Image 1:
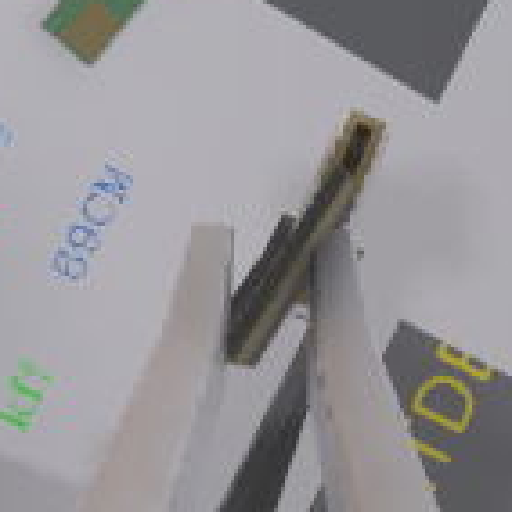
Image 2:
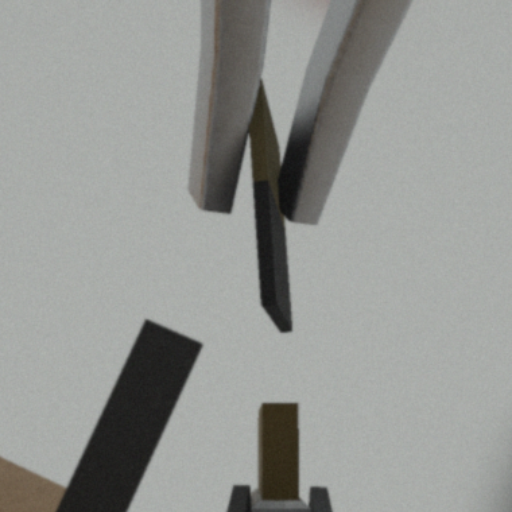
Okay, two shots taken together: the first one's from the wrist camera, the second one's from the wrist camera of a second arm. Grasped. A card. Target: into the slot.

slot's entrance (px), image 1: [331, 205]
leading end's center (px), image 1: [298, 283]
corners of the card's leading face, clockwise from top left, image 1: [340, 199], [354, 208], [255, 367], [241, 359]
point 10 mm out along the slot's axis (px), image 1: [334, 198]
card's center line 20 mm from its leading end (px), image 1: [290, 271]
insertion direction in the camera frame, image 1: [-0.02, 0.13, 0.99]
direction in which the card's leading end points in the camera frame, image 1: [0.04, 0.16, 0.99]
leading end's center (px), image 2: [278, 320]
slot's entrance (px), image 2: [276, 407]
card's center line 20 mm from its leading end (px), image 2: [269, 190]
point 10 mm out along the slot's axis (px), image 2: [275, 347]
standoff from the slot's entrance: 12.2 mm
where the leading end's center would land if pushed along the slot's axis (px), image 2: [278, 403]
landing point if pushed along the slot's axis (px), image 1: [296, 287]

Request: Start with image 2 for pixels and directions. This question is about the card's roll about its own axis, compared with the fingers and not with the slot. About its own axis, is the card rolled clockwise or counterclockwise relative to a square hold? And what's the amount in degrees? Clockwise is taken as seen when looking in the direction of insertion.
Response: 29.5 deg clockwise

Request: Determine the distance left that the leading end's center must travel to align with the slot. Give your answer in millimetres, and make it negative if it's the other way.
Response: 0.4

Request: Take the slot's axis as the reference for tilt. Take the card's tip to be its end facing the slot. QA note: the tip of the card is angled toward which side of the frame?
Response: Right

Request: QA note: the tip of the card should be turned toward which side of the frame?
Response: Left

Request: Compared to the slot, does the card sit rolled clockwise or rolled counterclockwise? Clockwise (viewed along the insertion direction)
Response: clockwise

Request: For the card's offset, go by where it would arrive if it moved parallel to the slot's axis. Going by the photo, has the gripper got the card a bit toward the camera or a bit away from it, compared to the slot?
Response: A bit toward the camera, 12.2 mm.

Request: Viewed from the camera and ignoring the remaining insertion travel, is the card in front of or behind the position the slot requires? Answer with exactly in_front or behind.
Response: in_front
